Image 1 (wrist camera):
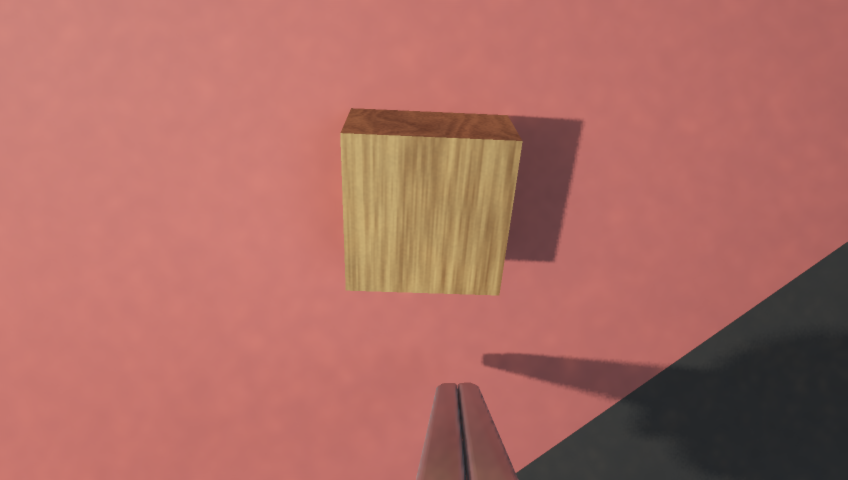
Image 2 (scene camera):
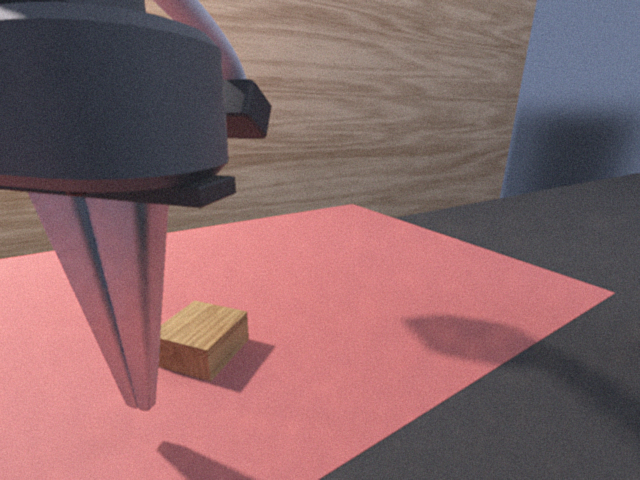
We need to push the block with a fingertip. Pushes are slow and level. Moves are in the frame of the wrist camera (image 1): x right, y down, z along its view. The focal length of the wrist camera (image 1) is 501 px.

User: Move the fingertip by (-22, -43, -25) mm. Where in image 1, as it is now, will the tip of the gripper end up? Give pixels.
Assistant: (373, 236)

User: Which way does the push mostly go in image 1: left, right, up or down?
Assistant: up

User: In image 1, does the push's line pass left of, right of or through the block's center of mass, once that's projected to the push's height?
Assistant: Left of it

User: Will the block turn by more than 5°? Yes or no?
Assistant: Yes
